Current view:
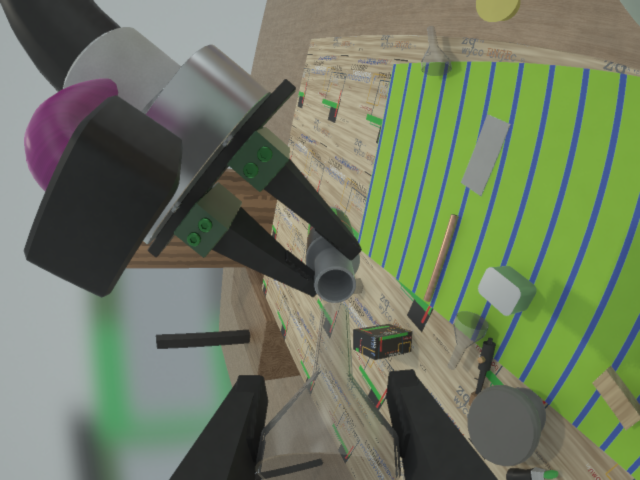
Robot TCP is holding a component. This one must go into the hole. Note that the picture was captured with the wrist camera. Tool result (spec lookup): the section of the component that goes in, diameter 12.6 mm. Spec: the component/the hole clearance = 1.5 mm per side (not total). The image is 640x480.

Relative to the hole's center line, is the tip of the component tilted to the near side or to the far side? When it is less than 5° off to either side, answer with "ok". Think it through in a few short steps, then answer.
Tip at (335, 311)
50 mm back along its center line: (329, 437)
If it were straight, that would be at (343, 416)
The difference has a component of 23.3 px to the far side
At about 2.29 px/mm, that's 23.3 / 2.29 = 10.2 mm
Its back end leans asin(10.2 / 50) = 12° that way, so its tip points to the near side
=> Near side

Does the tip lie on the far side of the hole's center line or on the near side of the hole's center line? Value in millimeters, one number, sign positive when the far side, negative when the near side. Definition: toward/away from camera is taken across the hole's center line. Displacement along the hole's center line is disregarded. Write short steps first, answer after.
Tip at (335, 311), hole at (335, 285)
Gap along the axis ≈ 25.8 mm
Pushed straight in, it lands at (332, 279)
Its miss has a component of 6.0 px to the near side
Scale that way ≈ 2.03 px/mm
Offset = 6.0 / 2.03 = 3.0 mm
=> -3.0

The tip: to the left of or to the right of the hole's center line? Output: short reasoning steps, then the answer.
Tip at (335, 311), hole at (335, 285)
Gap along the axis ≈ 25.8 mm
Pushed straight in, it lands at (332, 279)
Its miss has a component of 2.6 px left
Scale that way ≈ 2.29 px/mm
Offset = 2.6 / 2.29 = 1.1 mm
=> Left

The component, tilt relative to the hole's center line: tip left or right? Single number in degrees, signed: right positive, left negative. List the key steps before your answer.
Tip at (335, 311)
50 mm back along its center line: (329, 437)
If it were straight, that would be at (343, 416)
The difference has a component of 16.3 px left
At about 3.88 px/mm, that's 16.3 / 3.88 = 4.2 mm
Its back end leans asin(4.2 / 50) = 5° that way, so its tip points right
=> 5

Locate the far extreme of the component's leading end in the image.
(336, 320)

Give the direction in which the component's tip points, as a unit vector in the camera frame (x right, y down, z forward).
[0.06, -0.53, 0.84]
